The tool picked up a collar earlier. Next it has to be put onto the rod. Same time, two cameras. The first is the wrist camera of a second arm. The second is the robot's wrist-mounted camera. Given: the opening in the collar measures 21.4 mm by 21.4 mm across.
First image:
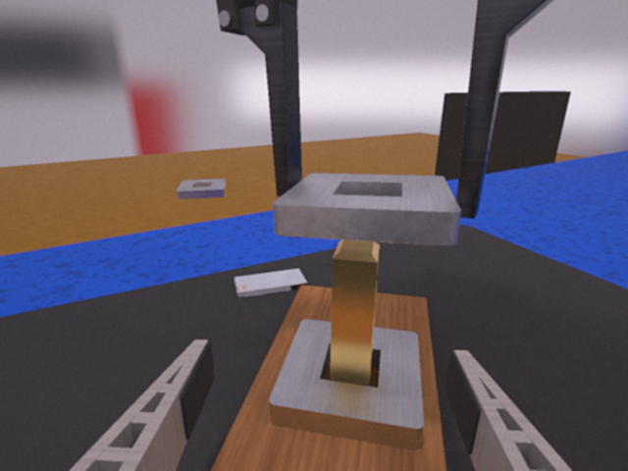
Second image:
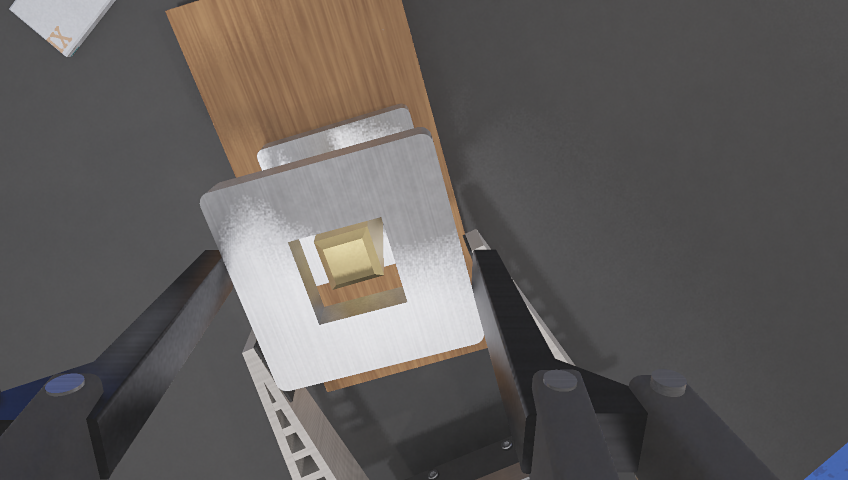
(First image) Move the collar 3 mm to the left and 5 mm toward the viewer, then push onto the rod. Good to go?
No. Tilt the collar's back end 2° toward the viewer, pivoting on its leading end. Then make that move, and guide it straight on.
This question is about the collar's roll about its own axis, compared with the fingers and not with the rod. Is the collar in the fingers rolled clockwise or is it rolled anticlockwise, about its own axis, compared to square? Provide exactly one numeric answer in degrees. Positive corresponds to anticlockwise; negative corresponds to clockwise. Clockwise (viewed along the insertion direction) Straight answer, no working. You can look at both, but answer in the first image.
16
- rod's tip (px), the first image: (357, 246)
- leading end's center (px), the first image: (368, 215)
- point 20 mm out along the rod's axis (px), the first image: (359, 189)
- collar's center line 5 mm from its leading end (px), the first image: (368, 201)
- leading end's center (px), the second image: (352, 257)
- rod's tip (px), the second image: (349, 262)
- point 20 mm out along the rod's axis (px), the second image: (344, 297)
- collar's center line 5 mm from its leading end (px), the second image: (350, 265)
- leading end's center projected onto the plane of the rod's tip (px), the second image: (354, 242)
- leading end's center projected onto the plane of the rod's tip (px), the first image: (367, 241)
